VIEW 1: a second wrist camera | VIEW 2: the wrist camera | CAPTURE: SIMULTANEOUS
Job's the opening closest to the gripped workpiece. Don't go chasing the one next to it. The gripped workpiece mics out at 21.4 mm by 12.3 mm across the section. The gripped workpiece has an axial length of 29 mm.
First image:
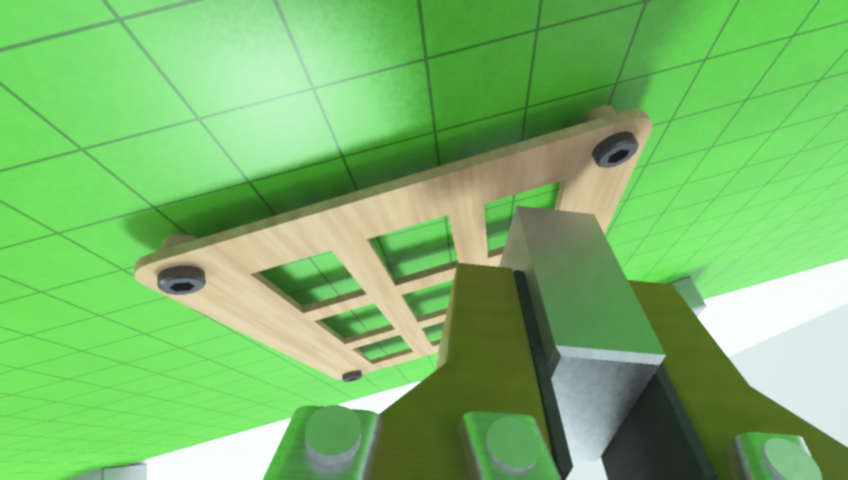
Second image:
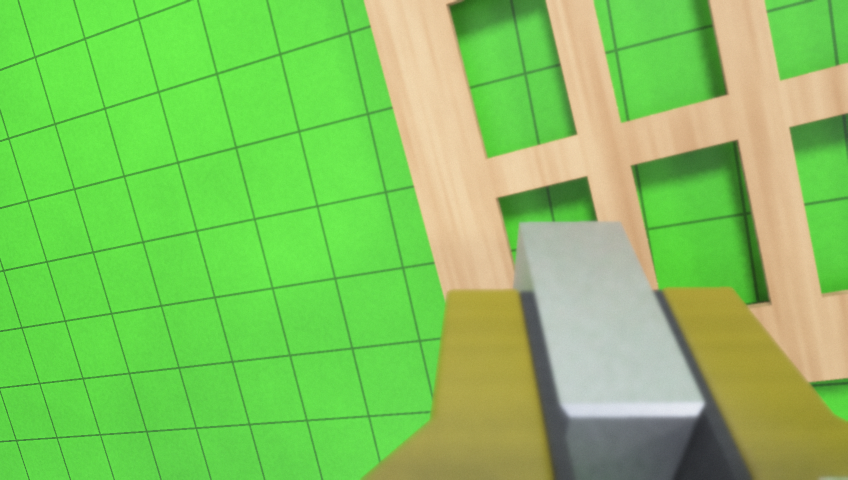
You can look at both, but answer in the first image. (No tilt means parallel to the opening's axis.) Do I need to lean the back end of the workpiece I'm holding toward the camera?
No.
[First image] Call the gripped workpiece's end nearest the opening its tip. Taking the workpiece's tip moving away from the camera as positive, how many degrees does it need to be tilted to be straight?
-29.7°
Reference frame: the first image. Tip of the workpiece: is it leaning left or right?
Right.
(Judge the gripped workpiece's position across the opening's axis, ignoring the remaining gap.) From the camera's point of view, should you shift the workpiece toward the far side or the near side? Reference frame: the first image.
The far side
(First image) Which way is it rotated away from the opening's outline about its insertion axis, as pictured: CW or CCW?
CW
